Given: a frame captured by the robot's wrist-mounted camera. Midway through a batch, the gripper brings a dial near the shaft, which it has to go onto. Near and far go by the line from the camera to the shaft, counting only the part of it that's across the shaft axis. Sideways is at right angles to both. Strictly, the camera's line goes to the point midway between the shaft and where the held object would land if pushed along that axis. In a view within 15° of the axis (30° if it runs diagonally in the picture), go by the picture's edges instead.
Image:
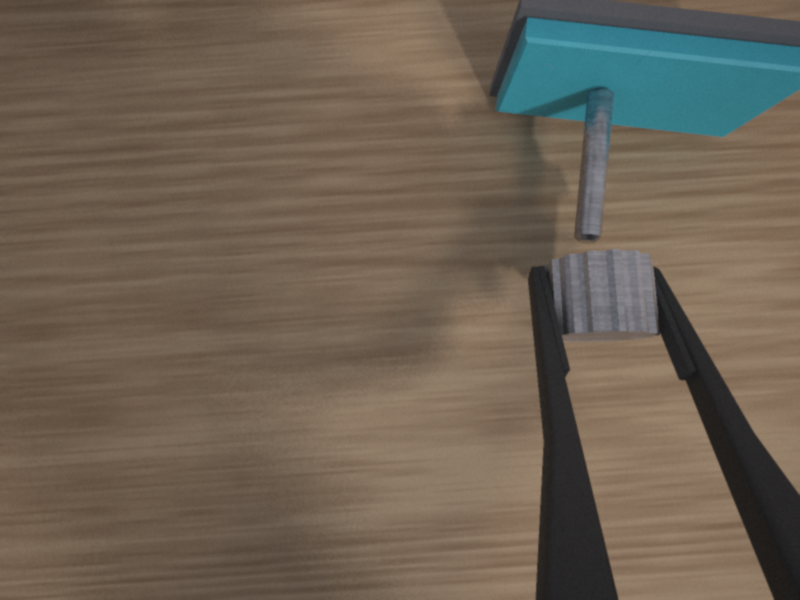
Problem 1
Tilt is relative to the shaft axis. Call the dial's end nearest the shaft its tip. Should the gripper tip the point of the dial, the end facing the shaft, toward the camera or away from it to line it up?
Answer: Toward the camera

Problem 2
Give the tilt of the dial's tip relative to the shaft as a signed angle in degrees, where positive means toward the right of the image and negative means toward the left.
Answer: -9°

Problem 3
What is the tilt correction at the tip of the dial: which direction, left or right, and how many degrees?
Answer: Right, 9°

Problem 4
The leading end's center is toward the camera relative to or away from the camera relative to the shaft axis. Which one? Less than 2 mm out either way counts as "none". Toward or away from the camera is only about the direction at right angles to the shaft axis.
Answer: Toward
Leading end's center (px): (594, 264)
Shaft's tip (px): (587, 241)
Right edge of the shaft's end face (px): (595, 242)
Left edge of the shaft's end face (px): (578, 241)
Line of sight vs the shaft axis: 77°
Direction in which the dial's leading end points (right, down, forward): [0.00, -0.98, 0.19]
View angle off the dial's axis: 76°

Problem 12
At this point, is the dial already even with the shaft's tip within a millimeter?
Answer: No
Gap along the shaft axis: 7.8 mm
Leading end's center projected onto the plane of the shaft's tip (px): (597, 238)
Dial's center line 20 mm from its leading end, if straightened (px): (588, 329)
